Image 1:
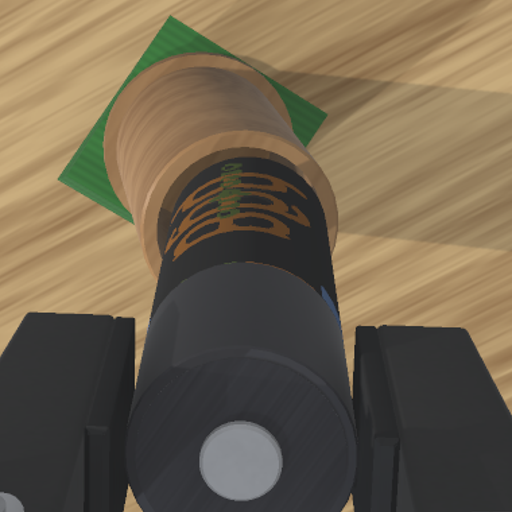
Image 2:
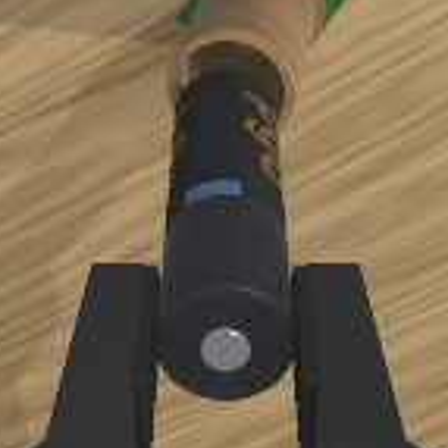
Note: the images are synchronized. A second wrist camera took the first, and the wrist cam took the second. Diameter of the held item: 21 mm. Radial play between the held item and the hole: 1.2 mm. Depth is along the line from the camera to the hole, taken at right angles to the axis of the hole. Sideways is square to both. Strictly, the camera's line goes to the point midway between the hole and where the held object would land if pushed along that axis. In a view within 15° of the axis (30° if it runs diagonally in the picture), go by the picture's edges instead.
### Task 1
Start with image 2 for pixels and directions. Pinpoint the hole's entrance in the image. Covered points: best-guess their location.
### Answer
(230, 90)

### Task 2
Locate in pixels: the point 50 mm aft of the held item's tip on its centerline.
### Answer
(225, 263)

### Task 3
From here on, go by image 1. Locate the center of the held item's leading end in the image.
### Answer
(248, 232)

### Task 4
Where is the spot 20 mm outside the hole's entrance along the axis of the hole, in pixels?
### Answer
(264, 276)

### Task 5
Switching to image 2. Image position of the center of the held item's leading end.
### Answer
(225, 113)

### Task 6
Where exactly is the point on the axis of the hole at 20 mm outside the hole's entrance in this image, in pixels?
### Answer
(213, 137)

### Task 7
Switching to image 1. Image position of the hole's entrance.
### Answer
(240, 228)

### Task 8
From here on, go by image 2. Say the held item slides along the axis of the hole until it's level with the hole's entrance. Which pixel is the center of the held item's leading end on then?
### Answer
(231, 98)

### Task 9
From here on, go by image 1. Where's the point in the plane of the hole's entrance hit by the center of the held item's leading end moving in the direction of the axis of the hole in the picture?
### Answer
(240, 216)

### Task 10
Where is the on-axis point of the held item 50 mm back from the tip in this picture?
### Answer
(243, 373)

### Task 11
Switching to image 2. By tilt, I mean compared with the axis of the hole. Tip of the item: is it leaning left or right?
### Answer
Left.

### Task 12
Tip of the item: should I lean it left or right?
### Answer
Right.

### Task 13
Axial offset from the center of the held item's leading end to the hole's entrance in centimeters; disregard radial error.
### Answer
0.7 cm

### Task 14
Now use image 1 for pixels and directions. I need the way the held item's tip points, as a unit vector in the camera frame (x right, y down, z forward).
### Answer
[0.05, -0.24, 0.97]

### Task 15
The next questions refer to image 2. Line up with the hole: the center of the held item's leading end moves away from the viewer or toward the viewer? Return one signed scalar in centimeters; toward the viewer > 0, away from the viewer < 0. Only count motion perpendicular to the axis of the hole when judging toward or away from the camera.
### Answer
0.2

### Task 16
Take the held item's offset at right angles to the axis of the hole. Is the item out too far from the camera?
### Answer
Yes
